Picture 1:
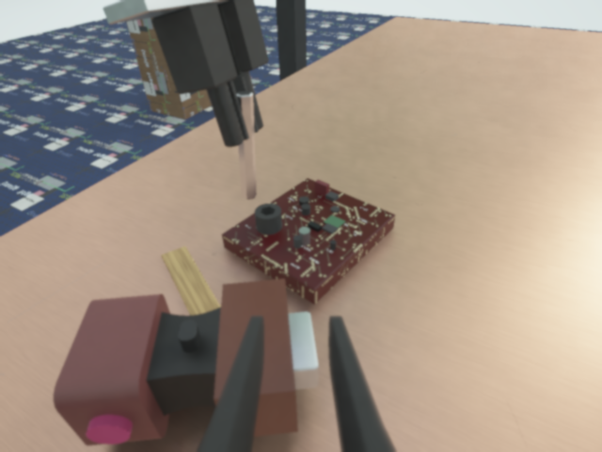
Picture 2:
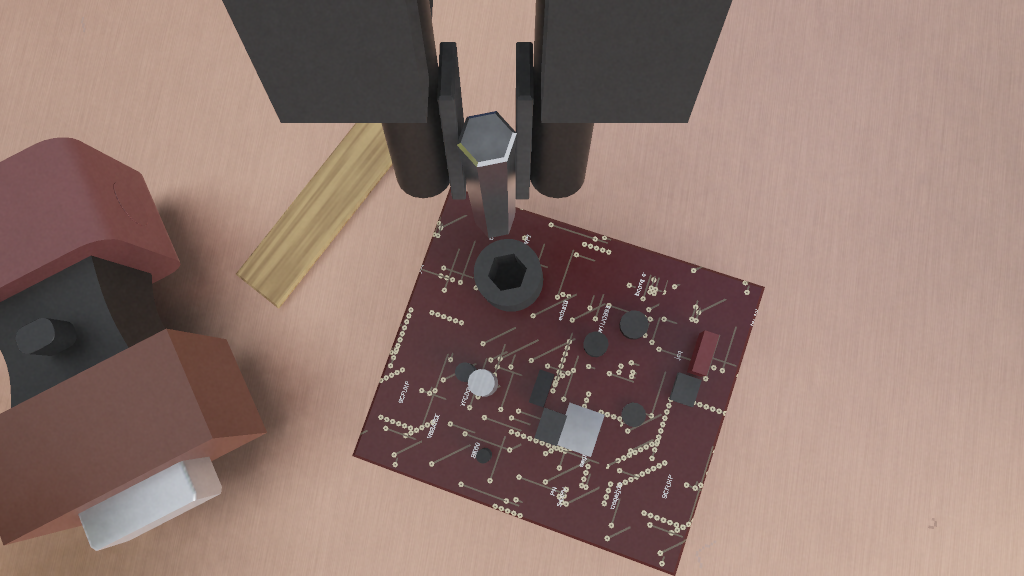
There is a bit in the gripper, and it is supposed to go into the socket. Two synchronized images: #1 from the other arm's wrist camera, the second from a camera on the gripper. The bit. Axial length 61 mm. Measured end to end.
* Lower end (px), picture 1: (249, 196)
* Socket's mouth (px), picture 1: (267, 210)
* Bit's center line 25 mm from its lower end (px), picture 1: (247, 157)
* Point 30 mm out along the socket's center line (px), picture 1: (263, 167)
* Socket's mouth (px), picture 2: (507, 272)
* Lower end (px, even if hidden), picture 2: (495, 219)
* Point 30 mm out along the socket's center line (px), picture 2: (494, 247)
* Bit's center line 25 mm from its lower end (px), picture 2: (492, 193)
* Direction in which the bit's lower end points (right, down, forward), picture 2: [0.00, 0.12, 0.99]
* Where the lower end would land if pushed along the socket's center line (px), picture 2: (499, 228)
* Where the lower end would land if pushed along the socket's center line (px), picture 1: (250, 209)
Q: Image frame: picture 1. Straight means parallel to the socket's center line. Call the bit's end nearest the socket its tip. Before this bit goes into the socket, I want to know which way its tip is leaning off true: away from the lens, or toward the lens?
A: Toward the lens
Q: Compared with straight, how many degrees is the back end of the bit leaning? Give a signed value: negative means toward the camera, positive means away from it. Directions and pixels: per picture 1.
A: +3.1°
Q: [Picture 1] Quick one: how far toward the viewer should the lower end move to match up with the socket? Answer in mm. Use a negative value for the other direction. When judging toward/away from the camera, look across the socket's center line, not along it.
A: 3.5
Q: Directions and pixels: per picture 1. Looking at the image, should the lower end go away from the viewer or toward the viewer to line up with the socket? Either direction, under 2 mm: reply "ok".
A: Toward
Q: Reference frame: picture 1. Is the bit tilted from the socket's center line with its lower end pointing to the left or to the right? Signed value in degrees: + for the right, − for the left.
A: -3.6
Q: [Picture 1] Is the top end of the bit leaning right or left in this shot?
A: Right.
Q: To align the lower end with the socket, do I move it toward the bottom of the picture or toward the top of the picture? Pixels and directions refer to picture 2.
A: Down
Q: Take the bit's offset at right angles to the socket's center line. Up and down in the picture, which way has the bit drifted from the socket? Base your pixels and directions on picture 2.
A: Up
